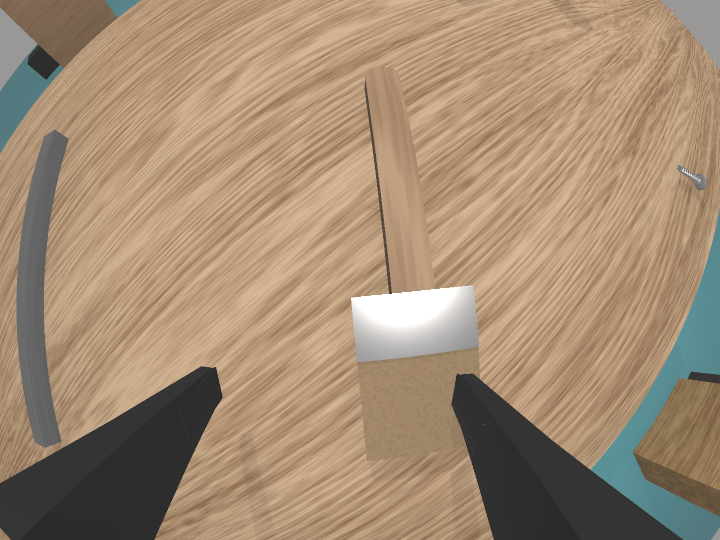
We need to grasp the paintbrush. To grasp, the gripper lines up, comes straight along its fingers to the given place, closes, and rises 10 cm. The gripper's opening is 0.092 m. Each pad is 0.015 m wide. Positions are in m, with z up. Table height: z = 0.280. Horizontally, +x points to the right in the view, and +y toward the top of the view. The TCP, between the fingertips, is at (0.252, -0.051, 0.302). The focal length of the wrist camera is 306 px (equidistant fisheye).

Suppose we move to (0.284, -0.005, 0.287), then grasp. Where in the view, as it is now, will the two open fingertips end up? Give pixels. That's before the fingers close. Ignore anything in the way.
(304, 274) and (509, 276)

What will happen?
It's held firmly, and lifts cleanly.

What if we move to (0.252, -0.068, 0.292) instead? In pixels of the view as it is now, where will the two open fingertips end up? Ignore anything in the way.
(231, 415) and (445, 422)

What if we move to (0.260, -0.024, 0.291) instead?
(246, 316) and (464, 318)

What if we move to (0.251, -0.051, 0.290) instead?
(229, 376) and (443, 382)
